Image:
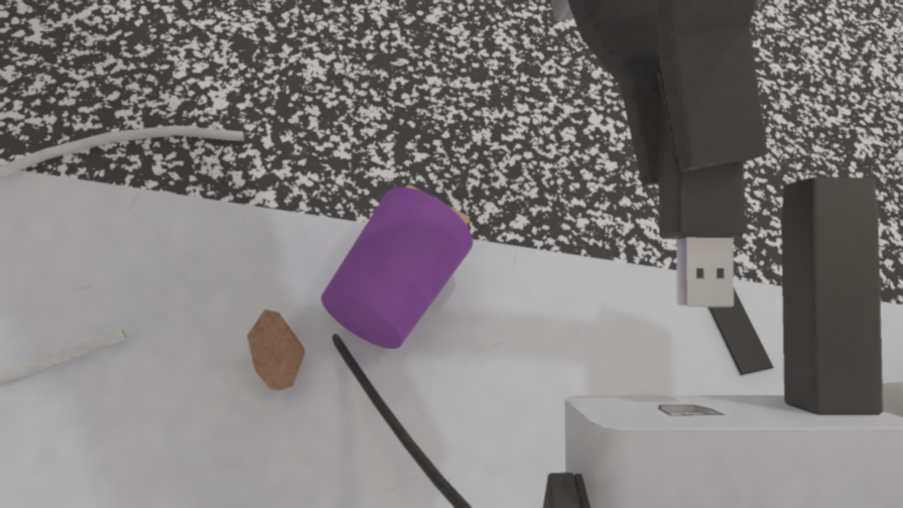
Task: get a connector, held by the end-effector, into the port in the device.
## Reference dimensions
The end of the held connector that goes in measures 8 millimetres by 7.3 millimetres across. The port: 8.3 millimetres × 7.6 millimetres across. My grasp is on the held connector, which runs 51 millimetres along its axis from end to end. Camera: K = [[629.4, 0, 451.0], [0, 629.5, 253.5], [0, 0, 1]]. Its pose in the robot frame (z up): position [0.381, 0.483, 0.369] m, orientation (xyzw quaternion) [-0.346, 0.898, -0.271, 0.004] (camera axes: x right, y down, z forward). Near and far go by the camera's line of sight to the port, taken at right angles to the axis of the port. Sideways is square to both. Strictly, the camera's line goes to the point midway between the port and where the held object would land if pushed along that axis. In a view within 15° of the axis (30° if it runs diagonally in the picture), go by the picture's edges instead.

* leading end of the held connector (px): [701, 306]
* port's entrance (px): [686, 410]
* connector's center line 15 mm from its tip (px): [700, 220]
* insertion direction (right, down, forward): [-0.01, 1.00, -0.04]
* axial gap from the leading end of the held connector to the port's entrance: 18 mm
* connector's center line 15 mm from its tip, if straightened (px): [700, 220]
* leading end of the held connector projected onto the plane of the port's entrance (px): [702, 406]
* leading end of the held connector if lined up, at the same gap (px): [685, 306]
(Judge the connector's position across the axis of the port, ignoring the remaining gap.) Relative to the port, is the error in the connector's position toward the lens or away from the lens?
Away from the lens
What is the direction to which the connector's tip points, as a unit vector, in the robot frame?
[-0.62, 0.64, -0.45]
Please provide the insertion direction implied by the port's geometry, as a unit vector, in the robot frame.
[-0.62, 0.64, -0.45]
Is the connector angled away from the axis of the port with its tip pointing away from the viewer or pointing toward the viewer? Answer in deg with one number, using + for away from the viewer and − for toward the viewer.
0
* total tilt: 0 degrees
